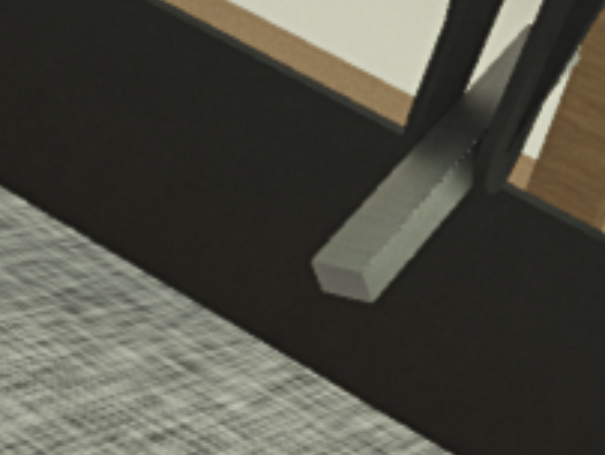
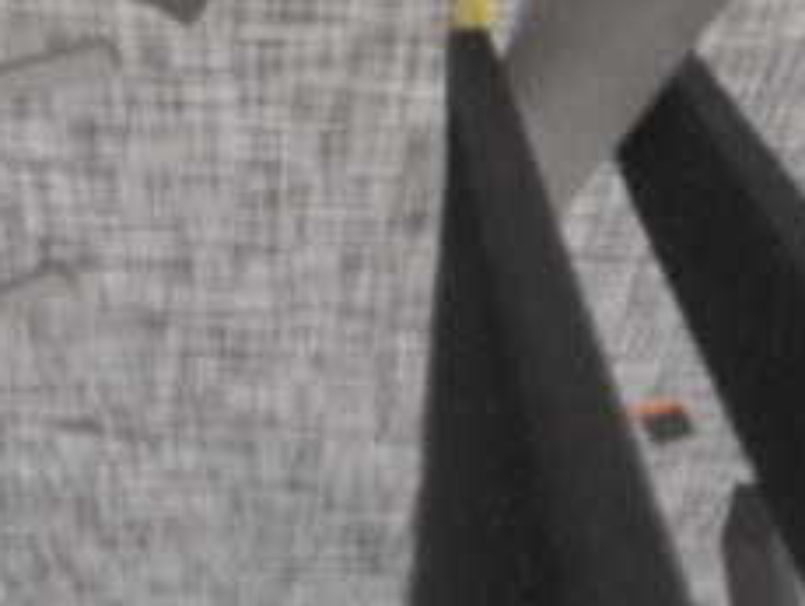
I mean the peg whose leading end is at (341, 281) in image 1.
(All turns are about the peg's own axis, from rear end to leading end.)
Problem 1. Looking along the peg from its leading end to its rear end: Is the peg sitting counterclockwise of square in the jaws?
Yes
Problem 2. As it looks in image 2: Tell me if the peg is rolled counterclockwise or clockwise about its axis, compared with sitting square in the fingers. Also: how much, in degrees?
21° clockwise
